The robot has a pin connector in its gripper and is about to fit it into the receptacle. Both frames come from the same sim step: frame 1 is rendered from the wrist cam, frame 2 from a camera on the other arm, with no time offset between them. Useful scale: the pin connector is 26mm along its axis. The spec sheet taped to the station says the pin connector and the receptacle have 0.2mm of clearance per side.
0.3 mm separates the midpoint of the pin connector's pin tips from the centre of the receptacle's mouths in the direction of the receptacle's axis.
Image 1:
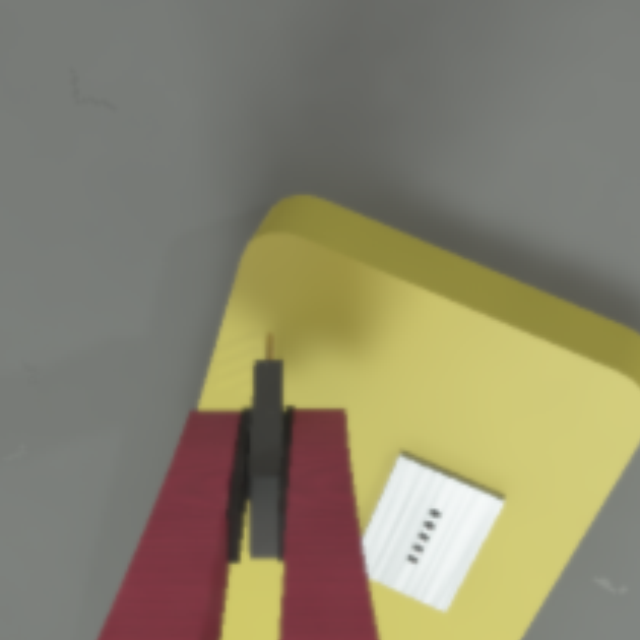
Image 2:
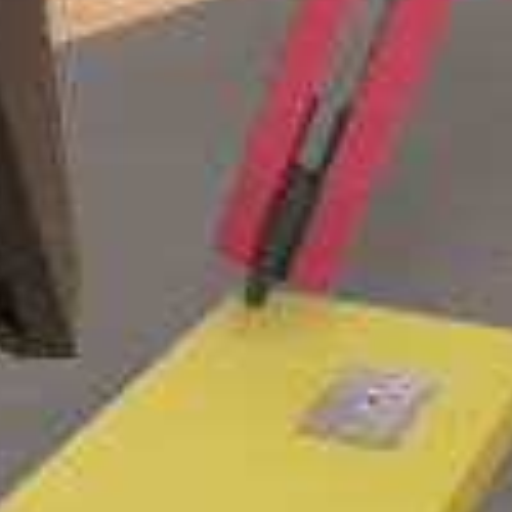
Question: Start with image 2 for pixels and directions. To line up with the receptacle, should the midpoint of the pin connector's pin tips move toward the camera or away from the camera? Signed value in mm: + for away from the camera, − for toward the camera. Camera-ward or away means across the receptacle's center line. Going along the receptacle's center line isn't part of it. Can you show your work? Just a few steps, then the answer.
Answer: Image 2: tip at [242, 325], receptacle at [369, 401]
Image 1: tip at [270, 366], receptacle at [423, 537]
Let g be the gap along the axis, d the offset away from image 2's camera, and s the offset to the right in image 2
s ≈ -19.8 mm
In image 2 it looks 10.5 mm out along the axis: 0.91 g + 0.42 d + 0.02 s = 10.5
In image 1 it looks -12.9 mm out along the axis: 0.75 g - 0.64 d - 0.16 s = -12.9
Solving: g = 0.3 mm, d = 25.4 mm
So: -25.4
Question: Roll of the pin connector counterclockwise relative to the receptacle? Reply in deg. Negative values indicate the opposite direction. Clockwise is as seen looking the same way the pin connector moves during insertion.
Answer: 14
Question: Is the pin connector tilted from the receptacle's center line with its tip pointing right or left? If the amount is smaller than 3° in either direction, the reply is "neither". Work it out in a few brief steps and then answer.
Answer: Tip at [242, 325]
20 mm back along its center line: [288, 214]
If it were straight, that would be at [246, 204]
The difference has a component of 42.0 px right
At about 6.52 px/mm, that's 42.0 / 6.52 = 6.4 mm
Its back end leans asin(6.4 / 20) = 19° that way, so its tip points left
So: left
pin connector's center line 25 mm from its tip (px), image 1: [264, 513]
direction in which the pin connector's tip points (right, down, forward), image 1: [0.00, -0.56, 0.83]
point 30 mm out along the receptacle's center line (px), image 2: [383, 203]
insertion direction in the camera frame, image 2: [-0.03, 0.91, 0.42]
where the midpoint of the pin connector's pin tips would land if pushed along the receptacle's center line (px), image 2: [242, 327]
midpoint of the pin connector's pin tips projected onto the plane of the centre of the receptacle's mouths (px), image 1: [270, 365]
